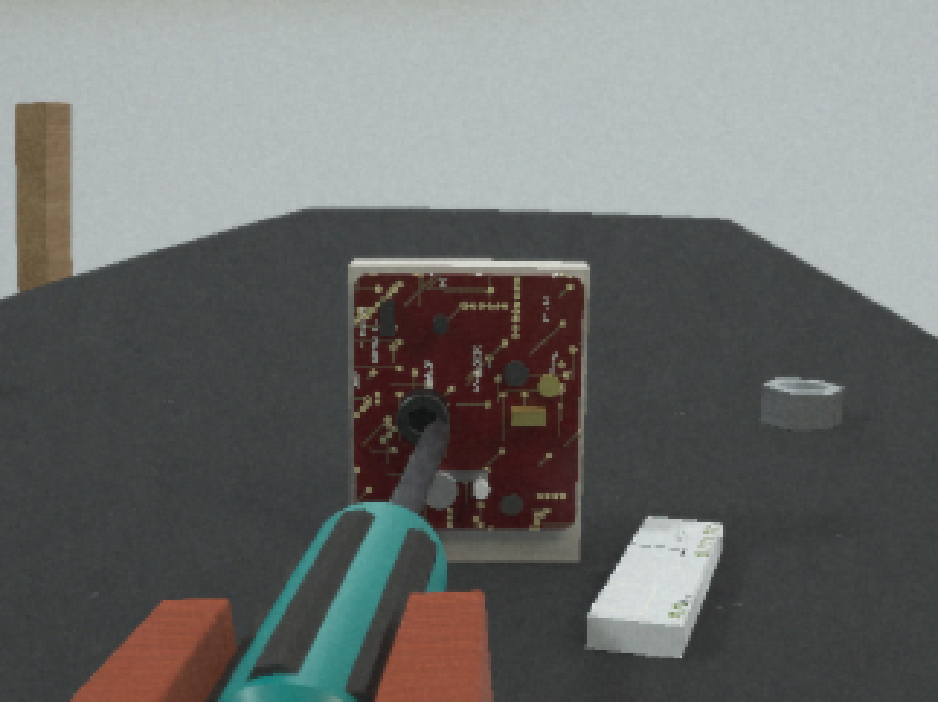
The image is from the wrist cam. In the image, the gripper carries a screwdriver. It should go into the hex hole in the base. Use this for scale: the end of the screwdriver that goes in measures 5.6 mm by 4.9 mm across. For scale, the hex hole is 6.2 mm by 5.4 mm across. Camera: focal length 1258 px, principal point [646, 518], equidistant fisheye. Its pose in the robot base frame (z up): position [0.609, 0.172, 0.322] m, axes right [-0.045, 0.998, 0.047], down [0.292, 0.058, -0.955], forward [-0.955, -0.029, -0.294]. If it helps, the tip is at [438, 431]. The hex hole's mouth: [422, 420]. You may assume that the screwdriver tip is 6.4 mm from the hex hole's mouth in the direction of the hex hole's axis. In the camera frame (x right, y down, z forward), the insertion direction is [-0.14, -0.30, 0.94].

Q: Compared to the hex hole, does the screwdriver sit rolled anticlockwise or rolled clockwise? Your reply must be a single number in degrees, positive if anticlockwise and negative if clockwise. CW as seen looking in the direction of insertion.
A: 4.0
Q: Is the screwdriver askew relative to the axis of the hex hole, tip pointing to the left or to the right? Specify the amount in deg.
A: right, 5.0°
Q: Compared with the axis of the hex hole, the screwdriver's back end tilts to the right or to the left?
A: left
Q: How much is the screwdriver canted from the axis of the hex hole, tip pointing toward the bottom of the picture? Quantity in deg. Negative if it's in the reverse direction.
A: 0.0
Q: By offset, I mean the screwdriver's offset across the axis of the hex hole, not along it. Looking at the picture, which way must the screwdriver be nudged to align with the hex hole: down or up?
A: Up
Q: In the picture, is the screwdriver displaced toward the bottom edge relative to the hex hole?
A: Yes
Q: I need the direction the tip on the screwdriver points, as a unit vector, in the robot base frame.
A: [-1.00, -0.10, 0.00]
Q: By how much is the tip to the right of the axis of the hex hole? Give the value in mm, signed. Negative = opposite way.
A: 3.5
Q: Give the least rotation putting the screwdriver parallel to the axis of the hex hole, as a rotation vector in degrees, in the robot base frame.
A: [0, 0, 5]
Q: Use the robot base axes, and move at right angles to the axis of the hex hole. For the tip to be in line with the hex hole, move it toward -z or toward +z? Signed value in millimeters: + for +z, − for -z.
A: 0.8
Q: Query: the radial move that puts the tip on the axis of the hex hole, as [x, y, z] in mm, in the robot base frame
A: [0.7, -3.5, 0.8]
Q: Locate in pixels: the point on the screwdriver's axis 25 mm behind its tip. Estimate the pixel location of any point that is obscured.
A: [424, 462]
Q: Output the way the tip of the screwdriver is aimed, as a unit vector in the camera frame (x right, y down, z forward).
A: [-0.05, -0.30, 0.95]
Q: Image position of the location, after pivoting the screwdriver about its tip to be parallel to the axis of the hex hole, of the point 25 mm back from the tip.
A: [436, 462]
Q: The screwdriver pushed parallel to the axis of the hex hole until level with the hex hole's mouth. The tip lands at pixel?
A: [439, 424]
